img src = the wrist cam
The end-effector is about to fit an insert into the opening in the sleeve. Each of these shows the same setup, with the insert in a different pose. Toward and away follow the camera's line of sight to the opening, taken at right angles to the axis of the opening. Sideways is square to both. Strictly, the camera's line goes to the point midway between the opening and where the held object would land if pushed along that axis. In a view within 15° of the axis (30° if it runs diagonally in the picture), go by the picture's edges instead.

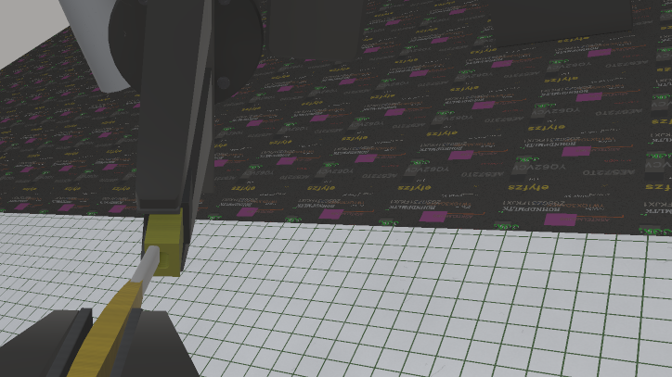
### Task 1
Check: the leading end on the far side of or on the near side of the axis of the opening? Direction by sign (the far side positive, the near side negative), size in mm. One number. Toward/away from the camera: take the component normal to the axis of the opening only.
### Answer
-9.7
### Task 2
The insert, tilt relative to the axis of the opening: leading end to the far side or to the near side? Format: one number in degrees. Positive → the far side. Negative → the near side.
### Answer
12
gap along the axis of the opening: 11.0 mm

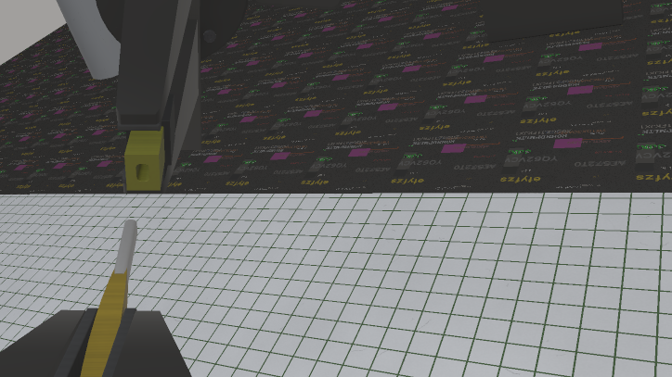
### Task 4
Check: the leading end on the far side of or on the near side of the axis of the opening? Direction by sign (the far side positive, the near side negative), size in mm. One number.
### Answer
0.0
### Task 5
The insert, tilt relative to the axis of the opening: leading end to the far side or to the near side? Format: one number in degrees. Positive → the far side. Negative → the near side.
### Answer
0
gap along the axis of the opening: 21.0 mm

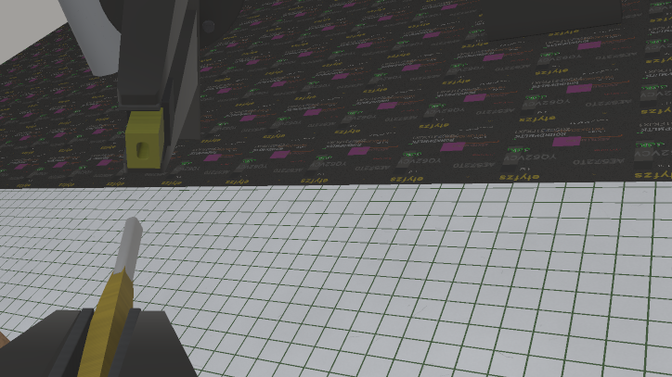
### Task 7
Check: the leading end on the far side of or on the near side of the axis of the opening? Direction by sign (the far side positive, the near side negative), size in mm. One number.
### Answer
1.1
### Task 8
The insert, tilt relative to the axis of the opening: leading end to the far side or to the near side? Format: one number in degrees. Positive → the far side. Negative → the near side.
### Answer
-2
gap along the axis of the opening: 27.1 mm

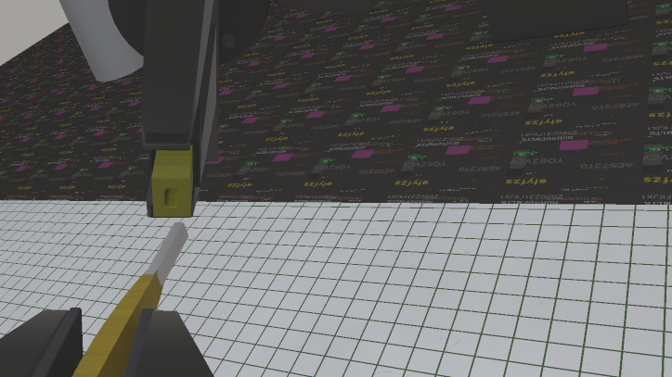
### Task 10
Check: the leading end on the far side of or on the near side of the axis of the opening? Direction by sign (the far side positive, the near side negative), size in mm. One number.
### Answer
2.2
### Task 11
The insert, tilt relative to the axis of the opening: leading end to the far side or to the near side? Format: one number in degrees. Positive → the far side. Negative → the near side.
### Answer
-2
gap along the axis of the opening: 7.4 mm

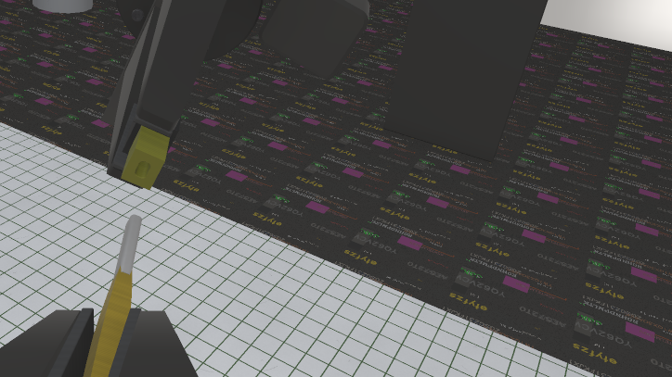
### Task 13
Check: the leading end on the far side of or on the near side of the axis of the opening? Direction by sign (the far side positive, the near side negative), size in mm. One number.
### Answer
-5.8
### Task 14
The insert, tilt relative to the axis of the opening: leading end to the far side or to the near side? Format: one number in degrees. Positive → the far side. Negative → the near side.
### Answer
-2
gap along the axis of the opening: 28.9 mm

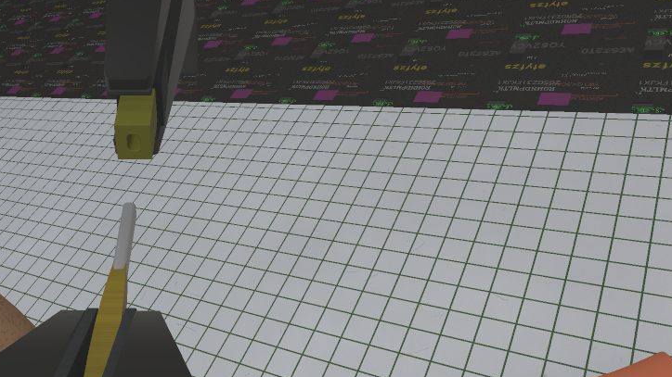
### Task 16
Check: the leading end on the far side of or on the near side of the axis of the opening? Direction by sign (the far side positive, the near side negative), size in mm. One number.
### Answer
-0.5
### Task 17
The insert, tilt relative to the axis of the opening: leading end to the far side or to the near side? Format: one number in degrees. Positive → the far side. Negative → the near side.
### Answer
0
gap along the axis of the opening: 20.5 mm

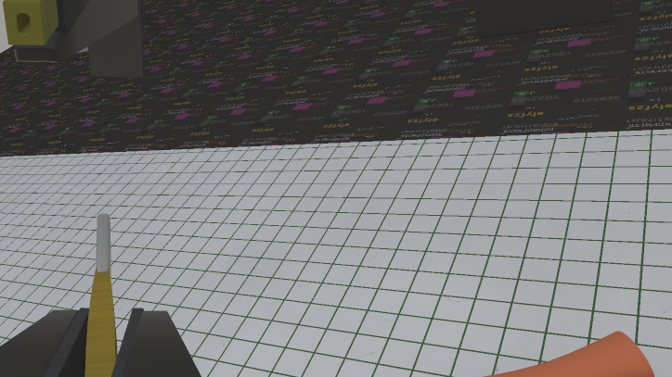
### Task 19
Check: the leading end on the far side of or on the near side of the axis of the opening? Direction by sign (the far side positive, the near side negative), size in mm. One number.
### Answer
16.4
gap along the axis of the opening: 27.8 mm
